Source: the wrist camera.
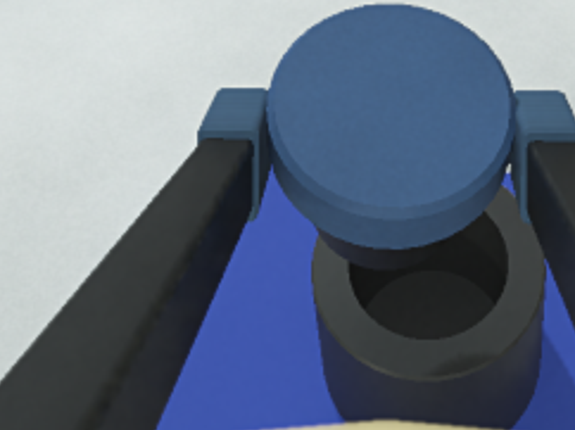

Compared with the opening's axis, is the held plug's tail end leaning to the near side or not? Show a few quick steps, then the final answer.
If it were straight, the held plug would be seen about 34° from end-on
It's seen about 31° from end-on
Its tail end leans 34 - 31 = 3° to the near side, so its lower end points to the far side
So: Yes
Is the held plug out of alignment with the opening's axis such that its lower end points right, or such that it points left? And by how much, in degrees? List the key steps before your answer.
Lower end at (384, 196)
20 mm back along its center line: (391, 113)
If it were straight, that would be at (378, 106)
The difference has a component of 12.6 px right
At about 7.53 px/mm, that's 12.6 / 7.53 = 1.7 mm
Its tail end leans asin(1.7 / 20) = 5° that way, so its lower end points left
So: Left, 5°
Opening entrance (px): (428, 261)
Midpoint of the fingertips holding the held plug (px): (390, 132)
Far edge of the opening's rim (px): (423, 190)
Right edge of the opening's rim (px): (508, 255)
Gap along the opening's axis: 16.5 mm
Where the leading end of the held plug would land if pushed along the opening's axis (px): (389, 261)
